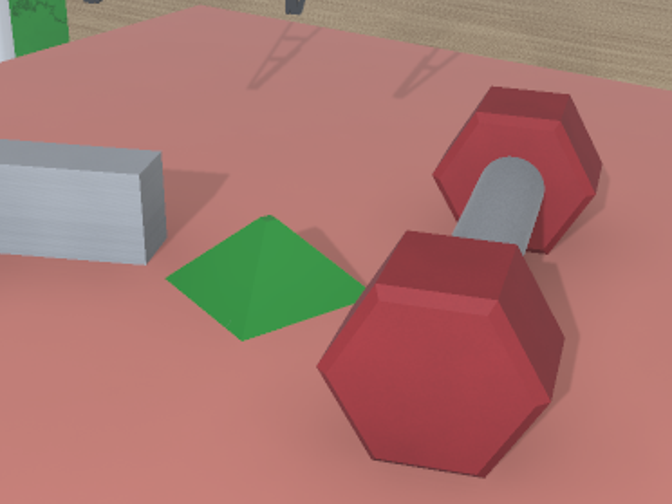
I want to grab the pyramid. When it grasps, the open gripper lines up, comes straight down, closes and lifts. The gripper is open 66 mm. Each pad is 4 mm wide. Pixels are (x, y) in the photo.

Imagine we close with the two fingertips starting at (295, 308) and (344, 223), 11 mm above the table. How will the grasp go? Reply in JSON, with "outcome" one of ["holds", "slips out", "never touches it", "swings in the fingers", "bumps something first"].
{"outcome": "slips out"}
